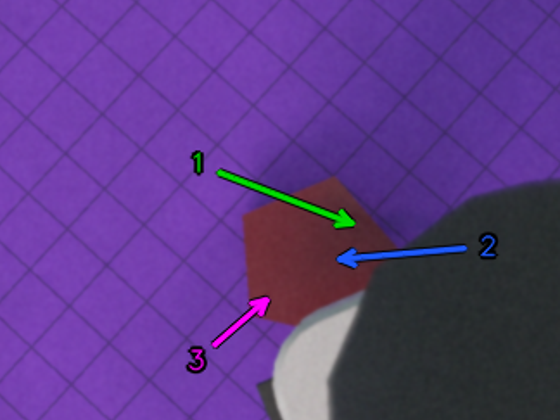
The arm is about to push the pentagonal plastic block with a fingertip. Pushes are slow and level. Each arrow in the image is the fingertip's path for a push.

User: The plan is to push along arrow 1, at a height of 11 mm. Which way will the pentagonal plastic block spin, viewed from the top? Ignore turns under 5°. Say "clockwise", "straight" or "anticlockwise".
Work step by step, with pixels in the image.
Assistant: The push goes from (219, 172) to (351, 223).
In the image, it goes mostly right.
The center of mass is at (315, 260).
The push's line passes above the center of mass.
Pushing right, above the center of mass, turns it clockwise.
Answer: clockwise
